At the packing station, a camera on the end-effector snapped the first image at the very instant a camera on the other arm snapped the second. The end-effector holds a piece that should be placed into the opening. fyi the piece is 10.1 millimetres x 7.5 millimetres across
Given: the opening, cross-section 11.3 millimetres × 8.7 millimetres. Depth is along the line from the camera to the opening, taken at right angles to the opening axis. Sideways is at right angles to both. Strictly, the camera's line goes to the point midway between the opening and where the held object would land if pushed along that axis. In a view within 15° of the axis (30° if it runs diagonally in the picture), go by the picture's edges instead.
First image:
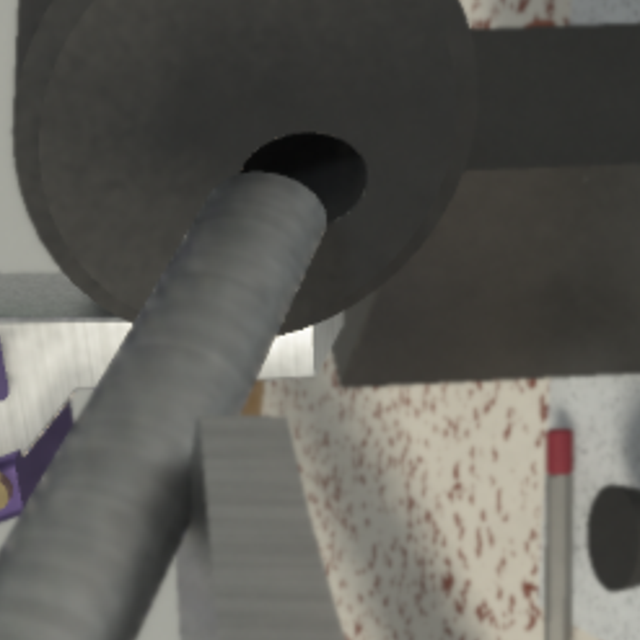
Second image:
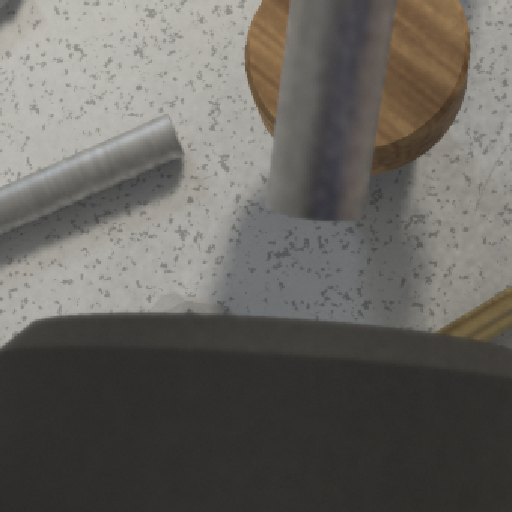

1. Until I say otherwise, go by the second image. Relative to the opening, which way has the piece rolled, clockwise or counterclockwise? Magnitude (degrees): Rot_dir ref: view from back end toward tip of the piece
0°

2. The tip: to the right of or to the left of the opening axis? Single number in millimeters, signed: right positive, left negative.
-2

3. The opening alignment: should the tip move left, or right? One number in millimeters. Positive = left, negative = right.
-2

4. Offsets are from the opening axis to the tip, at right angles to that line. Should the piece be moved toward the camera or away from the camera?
away from the camera

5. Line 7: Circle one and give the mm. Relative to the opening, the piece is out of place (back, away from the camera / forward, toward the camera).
Forward, toward the camera, 5 mm

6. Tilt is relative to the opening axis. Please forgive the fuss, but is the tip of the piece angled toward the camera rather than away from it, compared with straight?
No

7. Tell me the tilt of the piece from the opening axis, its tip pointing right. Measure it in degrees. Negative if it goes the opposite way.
-4

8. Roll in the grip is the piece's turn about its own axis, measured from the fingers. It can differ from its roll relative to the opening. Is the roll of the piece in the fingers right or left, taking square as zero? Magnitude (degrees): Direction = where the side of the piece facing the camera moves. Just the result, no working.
Right, 1°
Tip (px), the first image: (265, 215)
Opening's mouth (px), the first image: (302, 182)
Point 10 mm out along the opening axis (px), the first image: (320, 226)
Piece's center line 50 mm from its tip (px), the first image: (59, 607)
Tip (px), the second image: (314, 209)
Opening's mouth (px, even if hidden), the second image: (328, 355)
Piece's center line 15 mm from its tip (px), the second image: (343, 3)
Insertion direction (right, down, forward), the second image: [-0.07, 0.99, -0.08]
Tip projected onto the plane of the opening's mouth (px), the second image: (306, 348)
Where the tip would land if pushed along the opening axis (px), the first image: (250, 168)

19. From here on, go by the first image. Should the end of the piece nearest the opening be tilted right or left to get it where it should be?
left
